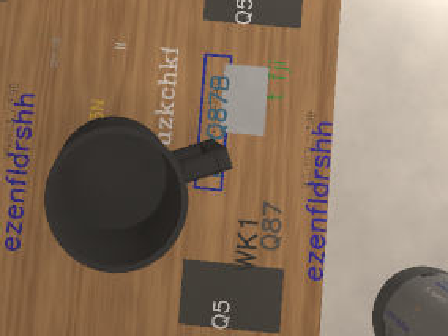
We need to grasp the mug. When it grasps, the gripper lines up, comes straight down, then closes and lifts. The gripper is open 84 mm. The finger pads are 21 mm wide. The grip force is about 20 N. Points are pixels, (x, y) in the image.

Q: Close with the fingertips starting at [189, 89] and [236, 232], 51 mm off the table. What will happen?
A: It's held firmly, and lifts cleanly.
